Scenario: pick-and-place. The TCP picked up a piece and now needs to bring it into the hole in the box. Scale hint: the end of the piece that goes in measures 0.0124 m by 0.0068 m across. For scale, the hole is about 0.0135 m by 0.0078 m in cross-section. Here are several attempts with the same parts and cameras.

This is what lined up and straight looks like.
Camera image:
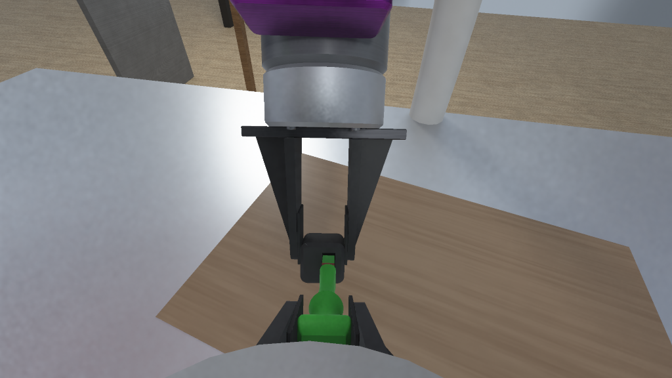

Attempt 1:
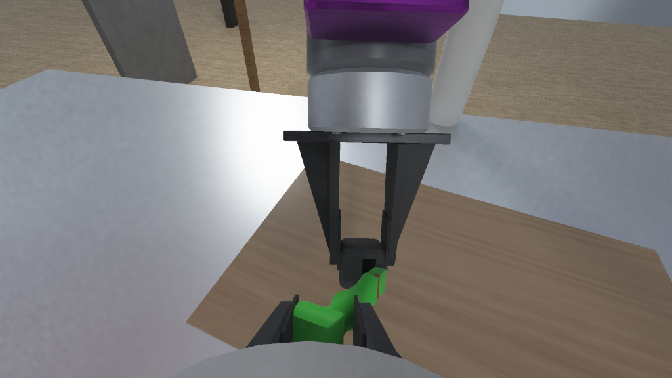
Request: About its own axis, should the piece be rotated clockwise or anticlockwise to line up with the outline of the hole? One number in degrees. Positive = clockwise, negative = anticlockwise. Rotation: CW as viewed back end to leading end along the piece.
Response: 0.0

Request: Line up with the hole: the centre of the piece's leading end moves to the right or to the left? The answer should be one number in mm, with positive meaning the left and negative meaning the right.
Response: 5.4

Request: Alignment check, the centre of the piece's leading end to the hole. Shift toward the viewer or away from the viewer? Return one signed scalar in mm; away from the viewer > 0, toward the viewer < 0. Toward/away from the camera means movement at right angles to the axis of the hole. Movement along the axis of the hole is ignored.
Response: -4.5

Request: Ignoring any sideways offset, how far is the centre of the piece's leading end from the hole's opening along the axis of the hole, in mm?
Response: 4.6 mm

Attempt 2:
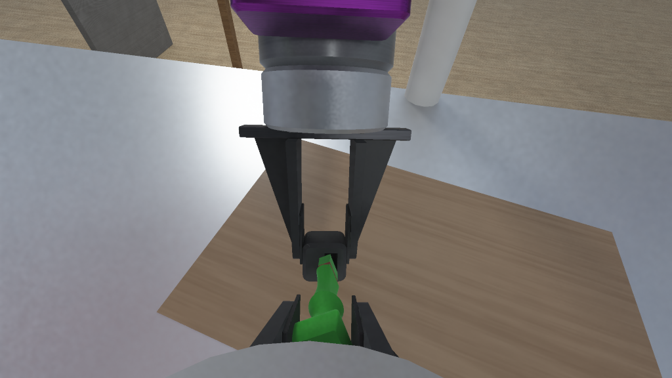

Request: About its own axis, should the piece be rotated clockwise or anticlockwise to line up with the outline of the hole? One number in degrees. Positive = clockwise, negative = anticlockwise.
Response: 21.6

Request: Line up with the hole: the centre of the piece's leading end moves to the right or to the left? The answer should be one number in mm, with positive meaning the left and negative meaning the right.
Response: -1.4

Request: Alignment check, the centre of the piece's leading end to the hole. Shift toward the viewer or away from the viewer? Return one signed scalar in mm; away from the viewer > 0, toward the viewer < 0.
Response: 0.7

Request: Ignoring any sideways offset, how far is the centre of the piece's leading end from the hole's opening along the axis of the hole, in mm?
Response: 1.9 mm

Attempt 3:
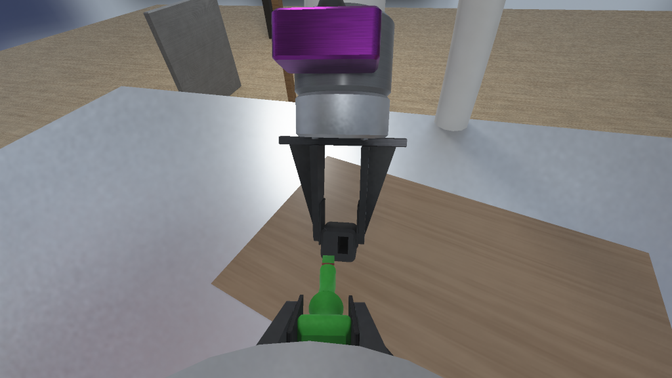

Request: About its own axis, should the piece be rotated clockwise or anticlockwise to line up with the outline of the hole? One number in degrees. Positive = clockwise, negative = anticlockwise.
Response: 0.2

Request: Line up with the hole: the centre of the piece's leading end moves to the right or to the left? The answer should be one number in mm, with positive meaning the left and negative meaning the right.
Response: -5.0

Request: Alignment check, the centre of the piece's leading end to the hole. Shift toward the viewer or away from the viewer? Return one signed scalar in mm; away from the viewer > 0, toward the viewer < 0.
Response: 2.3

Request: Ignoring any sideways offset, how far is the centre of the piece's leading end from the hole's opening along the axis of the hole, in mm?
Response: 42.7 mm
